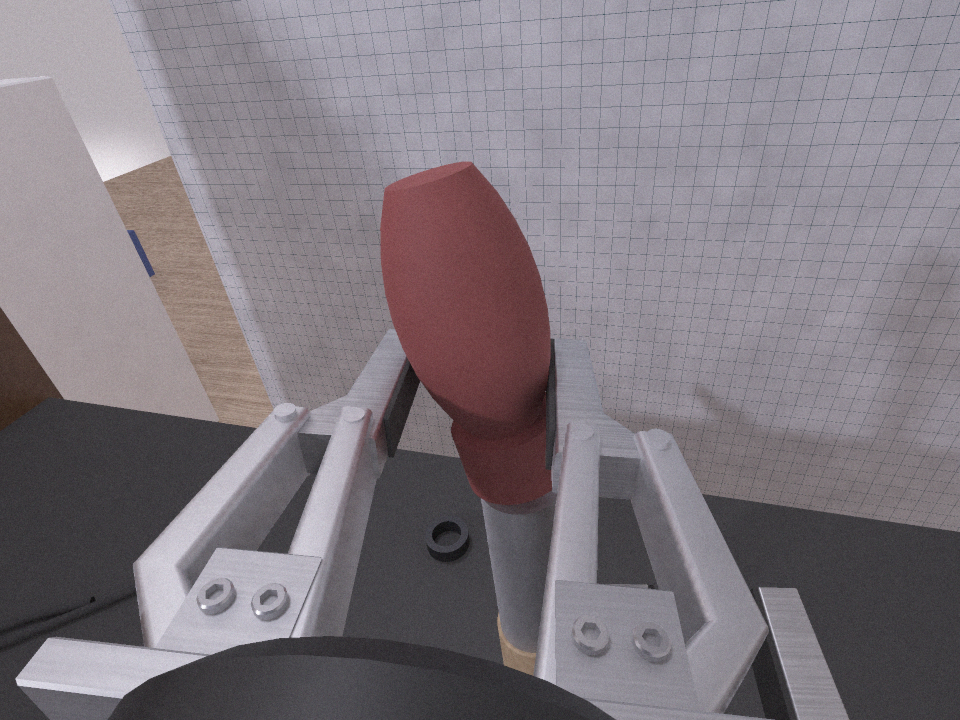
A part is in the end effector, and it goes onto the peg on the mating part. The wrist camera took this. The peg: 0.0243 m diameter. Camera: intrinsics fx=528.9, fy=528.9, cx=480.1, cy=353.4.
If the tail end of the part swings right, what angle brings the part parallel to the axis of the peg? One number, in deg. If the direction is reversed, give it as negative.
9
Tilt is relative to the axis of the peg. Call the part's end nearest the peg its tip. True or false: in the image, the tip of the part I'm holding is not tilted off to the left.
True
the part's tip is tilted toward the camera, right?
yes
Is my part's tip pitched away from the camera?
No.
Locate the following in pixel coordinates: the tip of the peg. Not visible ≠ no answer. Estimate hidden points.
(520,482)
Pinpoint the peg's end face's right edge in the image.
(561,479)
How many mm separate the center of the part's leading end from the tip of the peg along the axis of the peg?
6.0 mm
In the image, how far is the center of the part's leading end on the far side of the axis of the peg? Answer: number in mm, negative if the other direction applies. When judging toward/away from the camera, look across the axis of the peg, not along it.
0.1
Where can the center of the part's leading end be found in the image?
(518,467)
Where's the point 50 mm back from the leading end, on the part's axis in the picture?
(471,314)
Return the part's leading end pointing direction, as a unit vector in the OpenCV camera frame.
[0.27, 0.85, 0.45]
